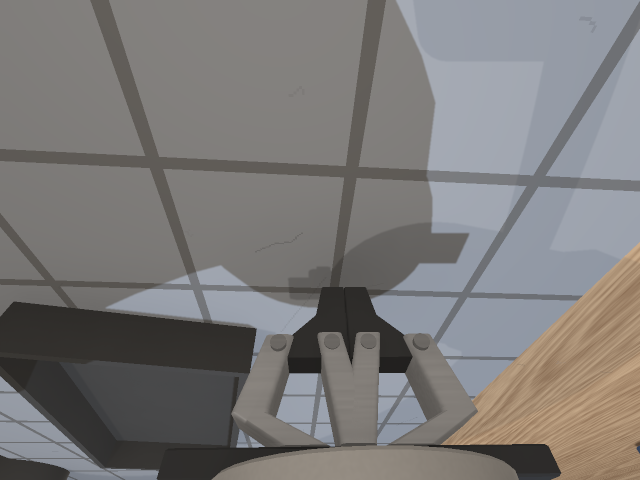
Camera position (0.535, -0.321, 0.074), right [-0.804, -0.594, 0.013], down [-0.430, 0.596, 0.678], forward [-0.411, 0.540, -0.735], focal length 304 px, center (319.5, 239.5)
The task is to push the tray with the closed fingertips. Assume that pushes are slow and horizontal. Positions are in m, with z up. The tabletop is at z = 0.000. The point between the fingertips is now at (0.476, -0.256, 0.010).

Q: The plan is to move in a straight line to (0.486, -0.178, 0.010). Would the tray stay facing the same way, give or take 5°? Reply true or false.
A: true
